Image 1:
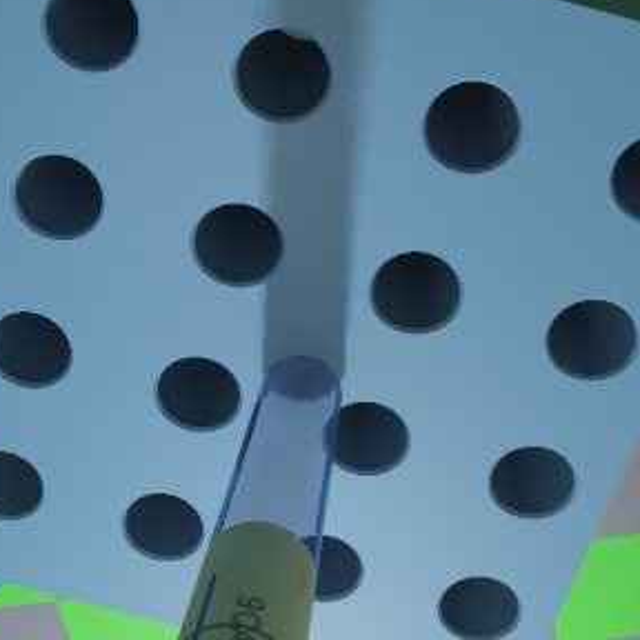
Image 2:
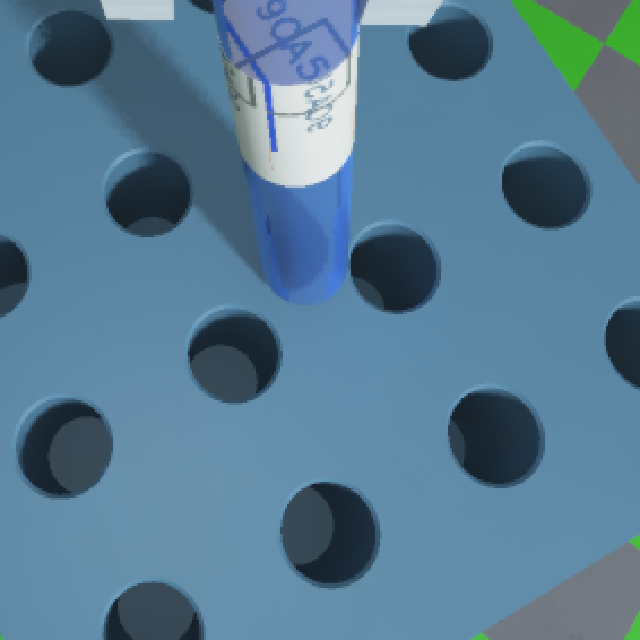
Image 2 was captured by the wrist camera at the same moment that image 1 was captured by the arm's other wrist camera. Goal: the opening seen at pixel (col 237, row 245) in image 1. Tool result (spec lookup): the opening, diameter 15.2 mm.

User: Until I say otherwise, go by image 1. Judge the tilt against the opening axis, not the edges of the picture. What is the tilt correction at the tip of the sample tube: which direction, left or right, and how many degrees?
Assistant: Left, 3°
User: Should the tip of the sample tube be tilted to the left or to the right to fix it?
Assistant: The tip should be tilted to the left.
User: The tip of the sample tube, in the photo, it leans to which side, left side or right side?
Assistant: right
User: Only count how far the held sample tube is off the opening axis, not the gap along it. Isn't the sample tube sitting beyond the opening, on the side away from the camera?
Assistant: Yes
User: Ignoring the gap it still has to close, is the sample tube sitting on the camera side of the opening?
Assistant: No
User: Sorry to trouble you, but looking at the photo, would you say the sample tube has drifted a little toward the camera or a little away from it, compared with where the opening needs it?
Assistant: away
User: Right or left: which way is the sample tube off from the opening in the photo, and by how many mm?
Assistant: Right, 16.2 mm
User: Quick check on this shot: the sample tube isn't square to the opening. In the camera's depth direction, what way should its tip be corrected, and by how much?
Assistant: Toward the camera, 10°
